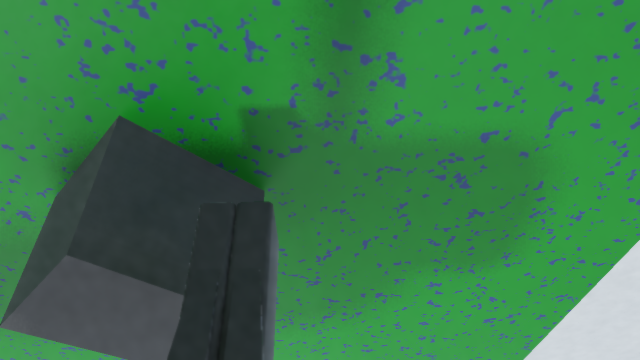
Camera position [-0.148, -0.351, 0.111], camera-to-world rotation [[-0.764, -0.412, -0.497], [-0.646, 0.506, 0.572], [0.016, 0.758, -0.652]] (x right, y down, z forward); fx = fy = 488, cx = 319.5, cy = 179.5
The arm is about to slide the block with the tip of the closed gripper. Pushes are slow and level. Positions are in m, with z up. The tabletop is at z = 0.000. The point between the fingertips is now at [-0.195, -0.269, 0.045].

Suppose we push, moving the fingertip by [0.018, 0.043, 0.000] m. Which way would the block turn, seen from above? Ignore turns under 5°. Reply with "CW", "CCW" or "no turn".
CCW
